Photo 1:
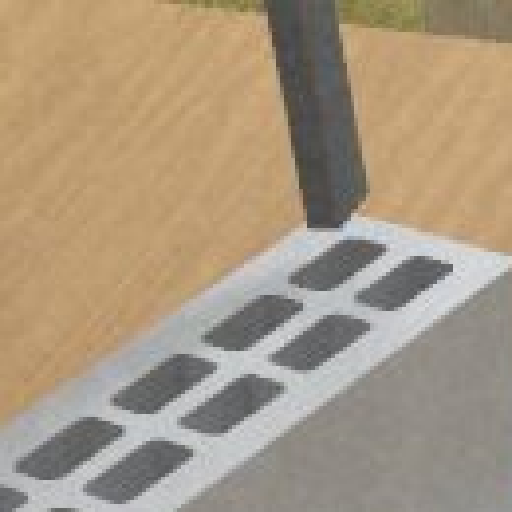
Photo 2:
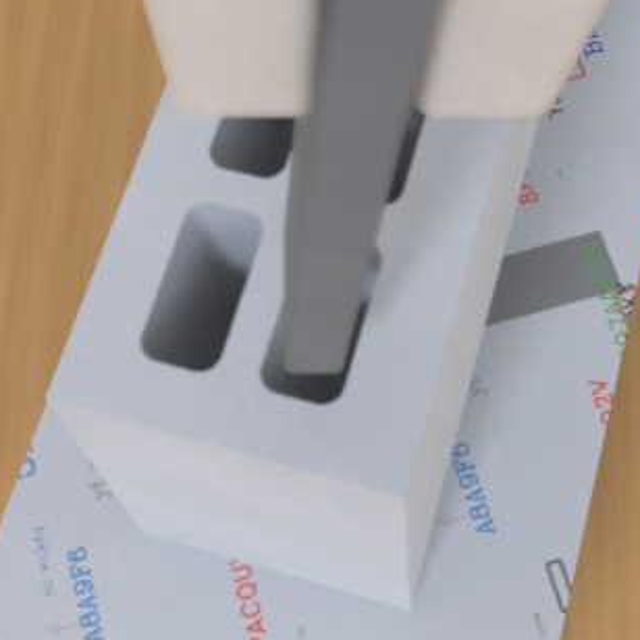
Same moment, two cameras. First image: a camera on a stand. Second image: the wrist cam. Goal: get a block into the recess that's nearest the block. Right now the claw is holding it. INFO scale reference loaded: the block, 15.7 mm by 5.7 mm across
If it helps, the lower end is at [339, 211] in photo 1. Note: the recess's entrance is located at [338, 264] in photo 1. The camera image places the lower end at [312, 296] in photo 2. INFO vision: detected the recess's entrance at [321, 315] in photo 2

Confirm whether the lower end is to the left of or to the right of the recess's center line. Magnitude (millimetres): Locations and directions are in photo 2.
left, 1 mm
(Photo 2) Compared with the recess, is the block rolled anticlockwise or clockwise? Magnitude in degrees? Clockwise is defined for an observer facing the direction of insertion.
anticlockwise, 17.1°
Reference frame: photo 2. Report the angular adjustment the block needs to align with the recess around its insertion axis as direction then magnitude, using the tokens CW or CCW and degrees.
CW 17.1
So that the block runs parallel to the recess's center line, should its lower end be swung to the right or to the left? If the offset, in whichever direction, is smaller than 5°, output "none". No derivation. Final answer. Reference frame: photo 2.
right
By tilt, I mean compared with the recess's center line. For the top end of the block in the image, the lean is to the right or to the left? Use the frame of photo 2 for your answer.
right
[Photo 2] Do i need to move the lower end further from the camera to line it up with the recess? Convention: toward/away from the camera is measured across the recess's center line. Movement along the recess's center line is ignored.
yes
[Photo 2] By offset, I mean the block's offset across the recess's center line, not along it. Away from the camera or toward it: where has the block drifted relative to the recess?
Toward it
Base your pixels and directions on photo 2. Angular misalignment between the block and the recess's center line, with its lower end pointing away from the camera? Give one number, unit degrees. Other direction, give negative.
3.6
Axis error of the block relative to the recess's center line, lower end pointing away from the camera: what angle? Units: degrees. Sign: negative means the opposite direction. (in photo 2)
3.6
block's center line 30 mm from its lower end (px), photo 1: [305, 35]
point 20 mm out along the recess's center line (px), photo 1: [328, 152]
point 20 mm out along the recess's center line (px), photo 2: [308, 235]
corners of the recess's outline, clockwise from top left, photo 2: [306, 225], [387, 245], [338, 410], [253, 387]
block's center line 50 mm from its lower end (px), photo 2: [356, 45]
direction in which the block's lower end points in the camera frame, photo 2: [-0.04, 0.40, 0.91]
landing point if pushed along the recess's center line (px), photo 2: [318, 328]
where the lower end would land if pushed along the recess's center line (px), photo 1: [343, 260]
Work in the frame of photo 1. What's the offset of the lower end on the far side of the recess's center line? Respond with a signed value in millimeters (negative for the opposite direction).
1
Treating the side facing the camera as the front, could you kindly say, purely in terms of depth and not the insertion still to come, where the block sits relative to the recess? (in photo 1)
Behind it
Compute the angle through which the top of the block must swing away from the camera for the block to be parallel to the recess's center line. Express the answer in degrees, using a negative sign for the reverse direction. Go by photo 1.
-5.0
